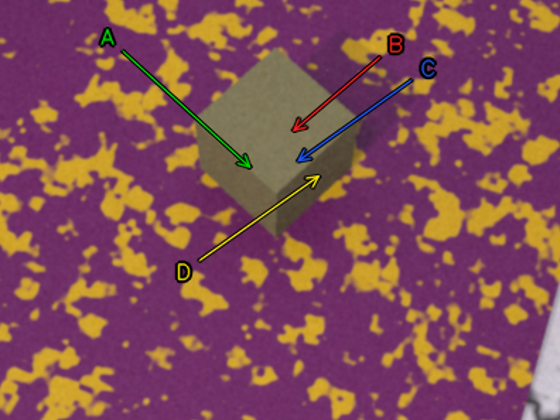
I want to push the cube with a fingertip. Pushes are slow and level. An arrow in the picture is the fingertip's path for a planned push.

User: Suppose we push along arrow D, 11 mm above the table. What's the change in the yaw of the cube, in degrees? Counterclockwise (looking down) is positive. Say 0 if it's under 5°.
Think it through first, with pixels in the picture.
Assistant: The push goes from (199, 260) to (318, 176).
In the picture, it goes mostly right.
The center of mass is at (276, 144).
The push's line passes below the center of mass.
Pushing right, below the center of mass, turns it counterclockwise.
Answer: 35
